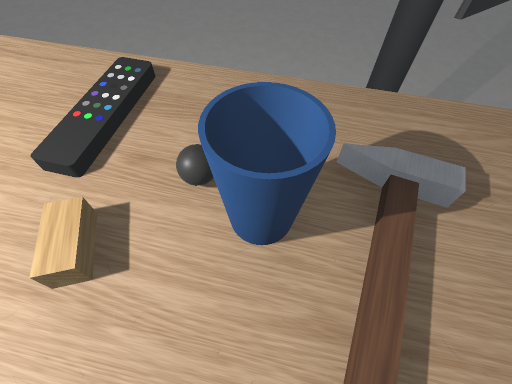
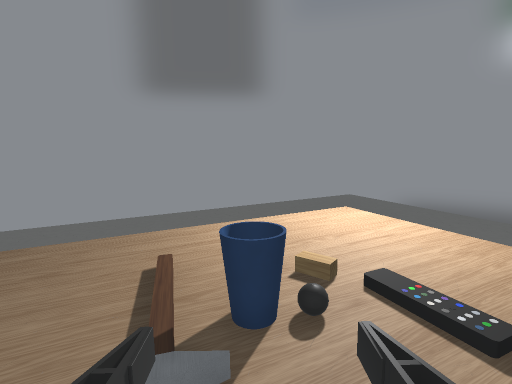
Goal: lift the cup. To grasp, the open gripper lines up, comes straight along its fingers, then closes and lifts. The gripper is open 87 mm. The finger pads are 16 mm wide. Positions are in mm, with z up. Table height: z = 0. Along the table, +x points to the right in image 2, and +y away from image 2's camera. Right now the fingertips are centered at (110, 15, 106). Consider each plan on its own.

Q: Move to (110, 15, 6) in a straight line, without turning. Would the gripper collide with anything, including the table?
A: Yes.

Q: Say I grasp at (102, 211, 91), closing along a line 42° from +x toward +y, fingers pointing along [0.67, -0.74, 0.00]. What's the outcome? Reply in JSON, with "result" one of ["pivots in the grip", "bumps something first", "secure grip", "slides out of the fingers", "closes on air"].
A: {"result": "secure grip"}

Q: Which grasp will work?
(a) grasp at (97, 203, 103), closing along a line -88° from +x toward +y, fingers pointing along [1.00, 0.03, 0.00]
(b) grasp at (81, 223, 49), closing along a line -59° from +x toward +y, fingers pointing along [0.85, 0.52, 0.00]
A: (a)

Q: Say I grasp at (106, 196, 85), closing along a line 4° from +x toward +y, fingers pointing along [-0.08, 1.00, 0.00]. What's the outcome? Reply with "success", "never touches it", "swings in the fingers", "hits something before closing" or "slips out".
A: success

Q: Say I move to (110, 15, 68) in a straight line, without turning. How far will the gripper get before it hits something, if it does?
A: All the way
